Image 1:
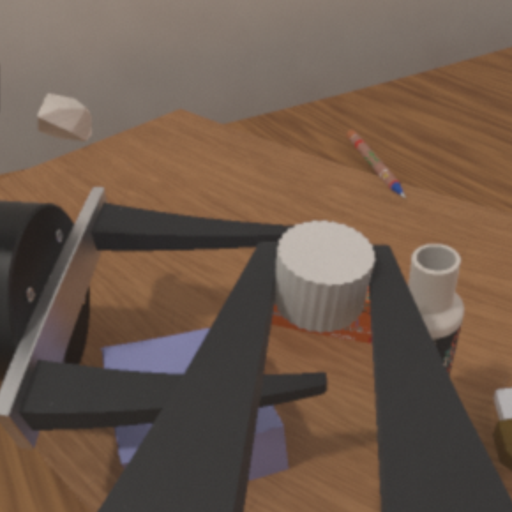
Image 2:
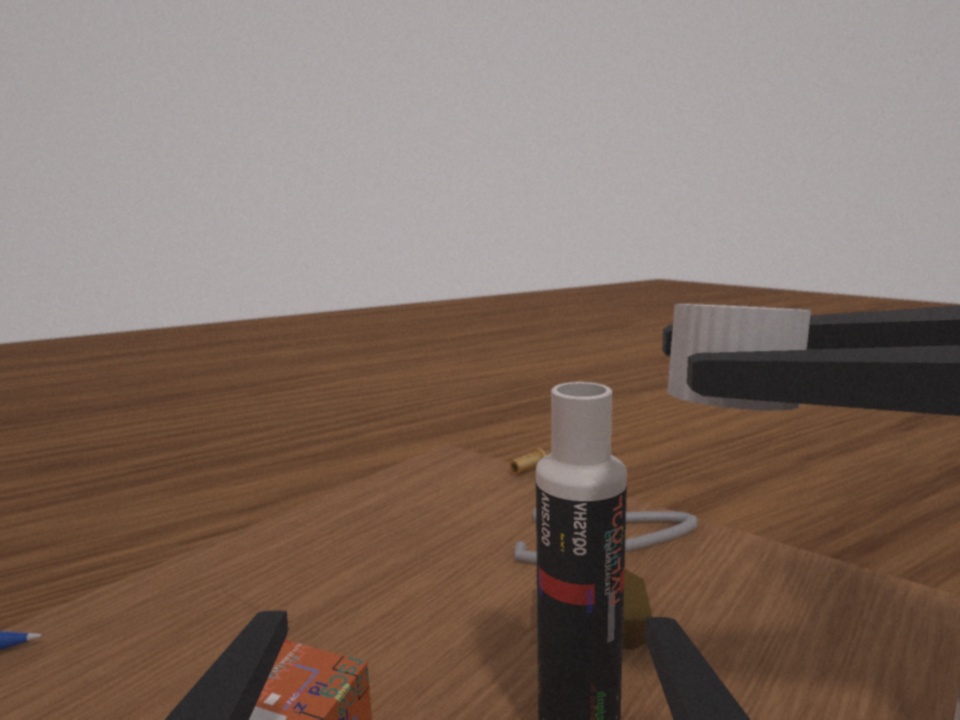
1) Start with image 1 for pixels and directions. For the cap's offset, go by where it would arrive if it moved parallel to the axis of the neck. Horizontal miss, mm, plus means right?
-29.7 mm

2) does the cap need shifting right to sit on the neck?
yes

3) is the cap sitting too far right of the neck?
no

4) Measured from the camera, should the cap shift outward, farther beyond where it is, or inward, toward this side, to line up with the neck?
Outward

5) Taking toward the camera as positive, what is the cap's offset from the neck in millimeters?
28.9 mm

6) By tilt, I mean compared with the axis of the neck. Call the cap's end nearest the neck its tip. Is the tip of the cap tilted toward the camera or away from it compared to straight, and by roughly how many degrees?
Away from the camera, 3°

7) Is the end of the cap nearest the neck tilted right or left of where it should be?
left

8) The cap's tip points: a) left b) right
a
